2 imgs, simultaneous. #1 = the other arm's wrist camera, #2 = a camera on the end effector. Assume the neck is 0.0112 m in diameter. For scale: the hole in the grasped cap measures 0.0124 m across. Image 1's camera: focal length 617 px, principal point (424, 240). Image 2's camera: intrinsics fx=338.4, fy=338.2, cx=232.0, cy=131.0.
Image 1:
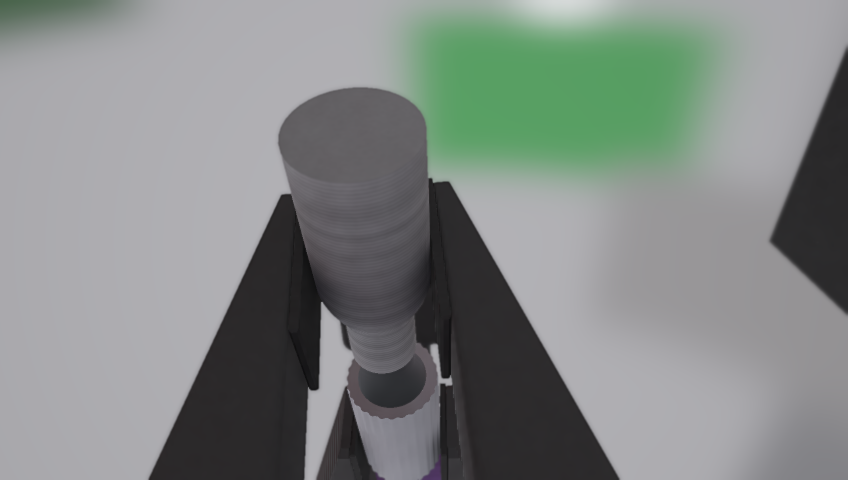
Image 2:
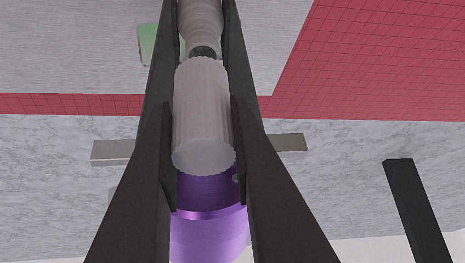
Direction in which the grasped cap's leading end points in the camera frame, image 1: [-0.04, -0.65, -0.76]
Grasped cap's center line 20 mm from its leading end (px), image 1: (399, 423)
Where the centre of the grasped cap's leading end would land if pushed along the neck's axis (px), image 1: (388, 352)
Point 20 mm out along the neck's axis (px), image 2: (205, 99)
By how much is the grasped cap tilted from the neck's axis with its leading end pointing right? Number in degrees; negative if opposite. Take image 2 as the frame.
+1
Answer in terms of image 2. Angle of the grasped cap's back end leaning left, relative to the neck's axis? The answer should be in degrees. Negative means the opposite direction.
+1
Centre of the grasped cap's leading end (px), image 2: (201, 77)
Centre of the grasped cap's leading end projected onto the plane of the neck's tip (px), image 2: (200, 61)
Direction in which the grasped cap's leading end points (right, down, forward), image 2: [-0.08, -0.76, 0.64]
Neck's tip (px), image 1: (384, 344)
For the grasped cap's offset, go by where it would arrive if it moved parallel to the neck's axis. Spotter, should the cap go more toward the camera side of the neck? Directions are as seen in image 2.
Yes
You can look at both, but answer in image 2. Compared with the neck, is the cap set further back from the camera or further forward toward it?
Further back
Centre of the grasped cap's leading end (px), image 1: (392, 375)
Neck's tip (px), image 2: (202, 57)
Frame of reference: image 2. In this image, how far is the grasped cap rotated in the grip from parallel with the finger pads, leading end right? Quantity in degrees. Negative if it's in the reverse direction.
+1
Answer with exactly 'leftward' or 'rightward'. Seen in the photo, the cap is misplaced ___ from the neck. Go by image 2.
leftward
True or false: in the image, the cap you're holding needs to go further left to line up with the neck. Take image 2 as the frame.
False
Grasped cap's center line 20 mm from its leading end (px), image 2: (202, 125)
